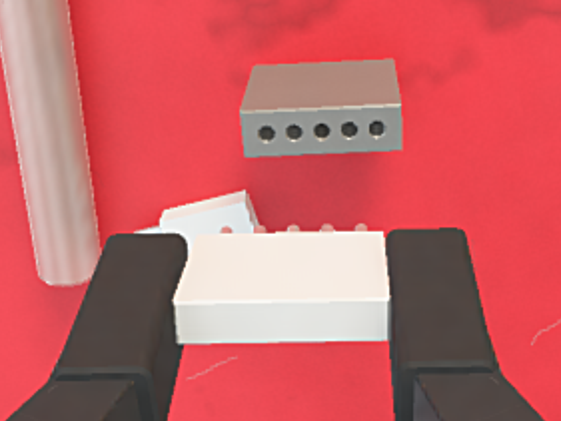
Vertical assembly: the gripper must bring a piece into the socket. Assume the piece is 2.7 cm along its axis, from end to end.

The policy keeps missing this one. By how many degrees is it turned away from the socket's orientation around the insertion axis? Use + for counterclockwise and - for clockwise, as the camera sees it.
-2°
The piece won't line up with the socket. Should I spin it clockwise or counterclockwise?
Spin it 2° counterclockwise.
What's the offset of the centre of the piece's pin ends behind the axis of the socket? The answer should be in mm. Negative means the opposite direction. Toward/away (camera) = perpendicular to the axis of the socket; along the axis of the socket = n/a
2.9
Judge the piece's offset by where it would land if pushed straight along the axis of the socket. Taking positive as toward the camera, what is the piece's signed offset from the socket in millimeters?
-2.9 mm
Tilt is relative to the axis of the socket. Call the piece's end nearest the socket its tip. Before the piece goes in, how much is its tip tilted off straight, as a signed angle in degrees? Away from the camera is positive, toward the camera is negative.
+3°
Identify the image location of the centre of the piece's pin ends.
[293, 230]
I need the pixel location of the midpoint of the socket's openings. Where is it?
[321, 131]
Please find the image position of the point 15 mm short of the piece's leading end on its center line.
[287, 276]
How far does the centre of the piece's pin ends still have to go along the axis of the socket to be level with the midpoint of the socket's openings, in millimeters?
34.3 mm
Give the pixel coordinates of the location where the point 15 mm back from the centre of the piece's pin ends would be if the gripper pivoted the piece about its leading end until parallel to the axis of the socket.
[288, 282]
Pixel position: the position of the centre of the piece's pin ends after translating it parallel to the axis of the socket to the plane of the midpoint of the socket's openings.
[302, 144]
